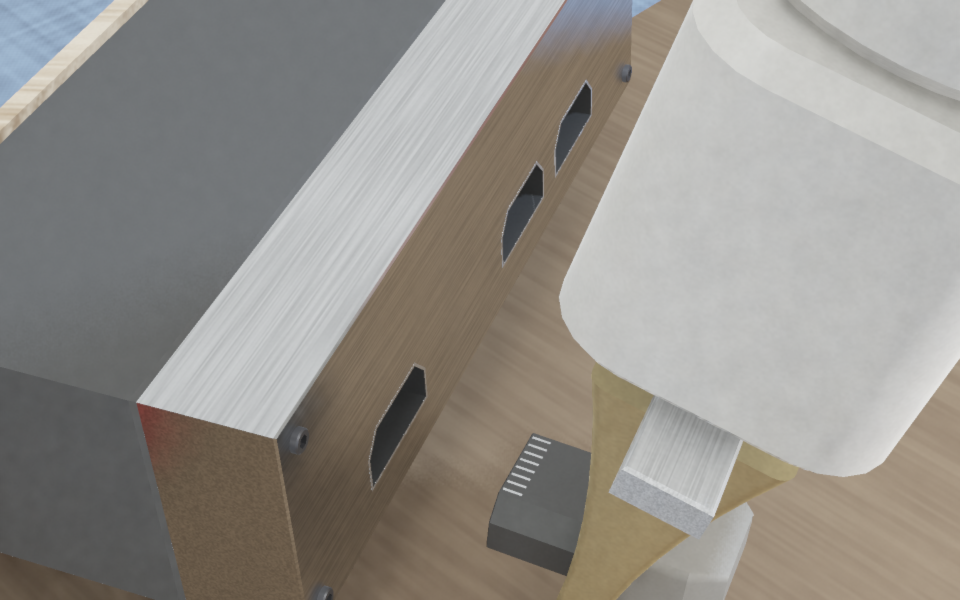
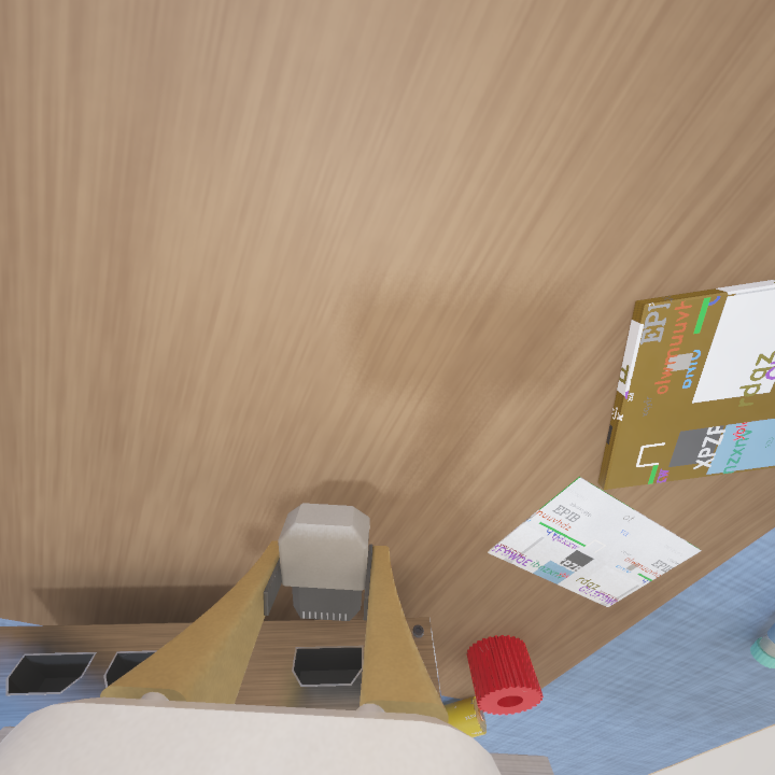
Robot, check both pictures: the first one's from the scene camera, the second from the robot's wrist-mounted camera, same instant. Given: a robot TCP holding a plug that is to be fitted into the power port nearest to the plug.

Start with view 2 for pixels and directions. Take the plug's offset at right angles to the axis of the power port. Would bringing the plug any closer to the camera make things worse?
No

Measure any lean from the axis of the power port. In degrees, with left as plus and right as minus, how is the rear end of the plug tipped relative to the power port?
-2°

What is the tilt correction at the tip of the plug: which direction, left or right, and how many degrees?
Right, 2°

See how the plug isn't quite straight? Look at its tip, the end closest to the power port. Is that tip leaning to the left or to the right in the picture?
Left

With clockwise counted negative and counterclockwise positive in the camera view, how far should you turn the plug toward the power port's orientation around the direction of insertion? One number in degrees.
+4°

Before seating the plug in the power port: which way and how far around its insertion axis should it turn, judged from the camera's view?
counterclockwise 4°

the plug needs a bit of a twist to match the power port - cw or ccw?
ccw

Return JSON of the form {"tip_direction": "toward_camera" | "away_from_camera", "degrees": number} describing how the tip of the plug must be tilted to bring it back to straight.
{"tip_direction": "away_from_camera", "degrees": 5}

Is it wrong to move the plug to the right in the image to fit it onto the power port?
Yes

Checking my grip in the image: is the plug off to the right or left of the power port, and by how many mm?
Right, 2 mm
